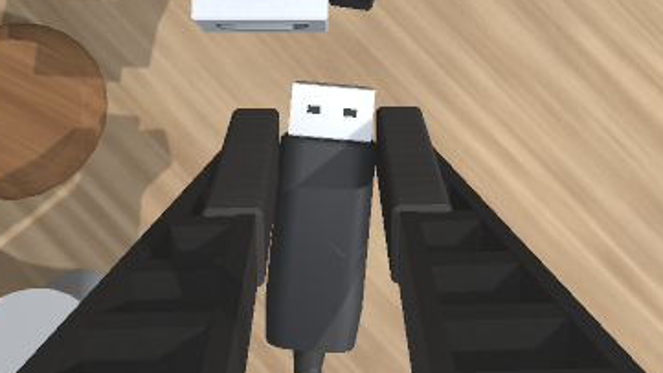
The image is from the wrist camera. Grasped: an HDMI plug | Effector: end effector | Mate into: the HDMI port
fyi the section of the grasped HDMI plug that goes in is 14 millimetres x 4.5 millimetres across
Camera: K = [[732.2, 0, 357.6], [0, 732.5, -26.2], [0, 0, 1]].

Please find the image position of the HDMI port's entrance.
(263, 26)

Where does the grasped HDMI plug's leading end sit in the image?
(334, 84)

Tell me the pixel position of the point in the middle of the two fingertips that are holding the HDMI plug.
(327, 137)

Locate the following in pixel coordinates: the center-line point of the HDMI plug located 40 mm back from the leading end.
(312, 322)

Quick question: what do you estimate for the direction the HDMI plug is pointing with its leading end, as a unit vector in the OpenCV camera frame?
[0.09, -0.99, 0.07]

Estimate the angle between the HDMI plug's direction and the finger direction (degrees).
74 degrees

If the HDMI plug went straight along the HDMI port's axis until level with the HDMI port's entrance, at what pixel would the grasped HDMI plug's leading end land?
(334, 29)

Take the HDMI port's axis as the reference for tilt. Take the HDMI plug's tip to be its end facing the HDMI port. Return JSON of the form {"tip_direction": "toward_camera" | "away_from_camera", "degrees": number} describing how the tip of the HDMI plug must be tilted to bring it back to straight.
{"tip_direction": "away_from_camera", "degrees": 11}

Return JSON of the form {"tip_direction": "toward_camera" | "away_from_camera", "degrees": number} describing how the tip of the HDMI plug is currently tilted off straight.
{"tip_direction": "toward_camera", "degrees": 11}

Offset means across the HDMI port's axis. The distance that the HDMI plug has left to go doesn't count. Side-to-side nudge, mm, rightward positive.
-12.3 mm

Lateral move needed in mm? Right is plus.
-12.3 mm

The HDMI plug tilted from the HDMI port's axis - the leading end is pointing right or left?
right

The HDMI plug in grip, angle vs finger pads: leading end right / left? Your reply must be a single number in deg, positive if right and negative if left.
6
